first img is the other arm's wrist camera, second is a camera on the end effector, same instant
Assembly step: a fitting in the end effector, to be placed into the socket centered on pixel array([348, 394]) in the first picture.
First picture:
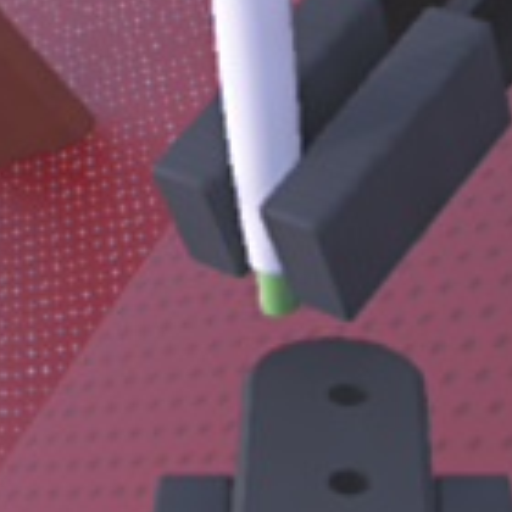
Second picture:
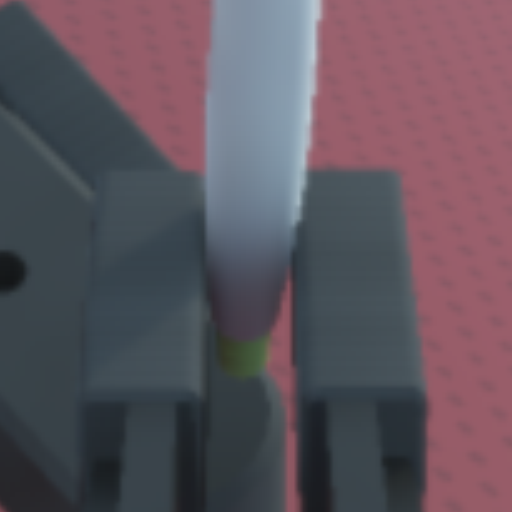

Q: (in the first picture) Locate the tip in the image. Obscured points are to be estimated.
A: (280, 306)

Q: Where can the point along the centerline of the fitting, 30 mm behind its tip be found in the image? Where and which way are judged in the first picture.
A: (252, 14)

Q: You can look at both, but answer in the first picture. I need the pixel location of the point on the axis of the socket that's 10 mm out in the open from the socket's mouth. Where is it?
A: (348, 305)

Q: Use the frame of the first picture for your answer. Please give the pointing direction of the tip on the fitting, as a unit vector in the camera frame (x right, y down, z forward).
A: [0.07, 0.79, 0.60]

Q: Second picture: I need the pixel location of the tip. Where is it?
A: (241, 357)

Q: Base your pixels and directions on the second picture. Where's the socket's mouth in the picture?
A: (118, 397)

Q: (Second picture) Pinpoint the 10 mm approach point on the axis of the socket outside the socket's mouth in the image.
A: (111, 320)

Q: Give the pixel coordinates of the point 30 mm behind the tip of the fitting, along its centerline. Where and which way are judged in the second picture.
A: (261, 75)

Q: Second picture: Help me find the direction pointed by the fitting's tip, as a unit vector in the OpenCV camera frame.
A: [-0.06, 0.64, 0.77]

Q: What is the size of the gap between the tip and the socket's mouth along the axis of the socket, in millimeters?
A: 6.2 mm

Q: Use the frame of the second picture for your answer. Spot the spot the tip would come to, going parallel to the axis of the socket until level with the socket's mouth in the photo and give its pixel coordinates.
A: (242, 404)

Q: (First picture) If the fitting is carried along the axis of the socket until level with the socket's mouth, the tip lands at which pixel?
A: (281, 360)

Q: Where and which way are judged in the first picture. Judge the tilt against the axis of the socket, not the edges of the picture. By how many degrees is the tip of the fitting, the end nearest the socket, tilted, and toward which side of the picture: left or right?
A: 4° to the right

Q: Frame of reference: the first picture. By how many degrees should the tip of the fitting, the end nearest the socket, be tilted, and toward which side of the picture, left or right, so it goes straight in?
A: 4° to the left

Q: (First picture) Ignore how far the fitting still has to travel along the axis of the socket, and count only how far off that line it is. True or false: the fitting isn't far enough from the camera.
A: False

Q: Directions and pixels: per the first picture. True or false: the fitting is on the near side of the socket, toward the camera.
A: False

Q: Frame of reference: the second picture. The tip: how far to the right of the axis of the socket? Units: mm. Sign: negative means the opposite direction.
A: 9.2

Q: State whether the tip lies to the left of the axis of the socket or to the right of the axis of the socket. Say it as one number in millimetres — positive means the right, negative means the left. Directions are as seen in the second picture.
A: 9.2
